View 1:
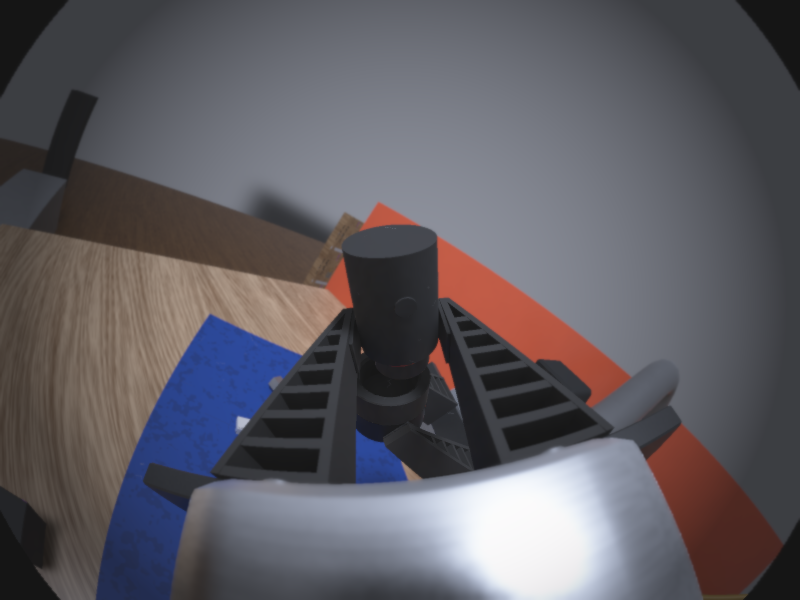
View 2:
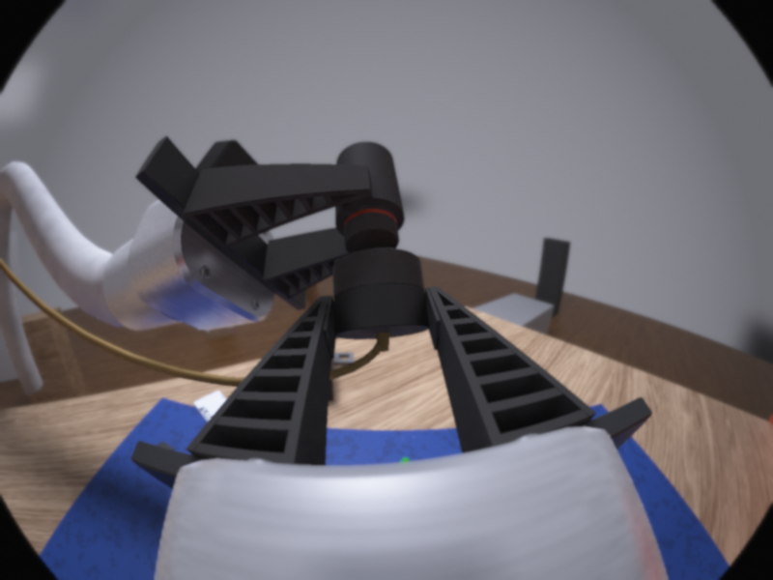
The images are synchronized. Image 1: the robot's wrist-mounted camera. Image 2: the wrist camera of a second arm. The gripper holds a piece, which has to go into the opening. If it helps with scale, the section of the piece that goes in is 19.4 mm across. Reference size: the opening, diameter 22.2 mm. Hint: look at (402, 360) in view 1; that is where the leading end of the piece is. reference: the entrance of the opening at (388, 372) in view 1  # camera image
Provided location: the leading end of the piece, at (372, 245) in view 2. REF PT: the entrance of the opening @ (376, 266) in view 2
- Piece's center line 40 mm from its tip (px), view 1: (390, 255)
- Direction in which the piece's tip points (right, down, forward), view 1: [0.08, 0.83, 0.55]
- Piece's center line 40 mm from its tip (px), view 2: (365, 171)
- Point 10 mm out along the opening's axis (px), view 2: (374, 241)
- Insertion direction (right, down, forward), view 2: [0.09, 0.96, -0.27]
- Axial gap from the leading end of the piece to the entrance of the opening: 6 mm
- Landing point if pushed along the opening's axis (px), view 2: (373, 261)
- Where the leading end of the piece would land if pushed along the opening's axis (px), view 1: (401, 373)

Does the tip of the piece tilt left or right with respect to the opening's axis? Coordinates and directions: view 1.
Right

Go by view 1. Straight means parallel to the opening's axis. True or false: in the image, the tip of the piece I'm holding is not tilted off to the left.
True

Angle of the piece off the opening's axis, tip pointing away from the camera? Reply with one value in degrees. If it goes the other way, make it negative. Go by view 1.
+3.5

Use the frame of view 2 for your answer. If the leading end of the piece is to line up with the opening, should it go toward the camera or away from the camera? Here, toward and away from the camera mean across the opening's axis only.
Away

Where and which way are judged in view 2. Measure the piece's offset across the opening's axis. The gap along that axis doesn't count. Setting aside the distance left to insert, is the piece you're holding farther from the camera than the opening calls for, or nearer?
Nearer
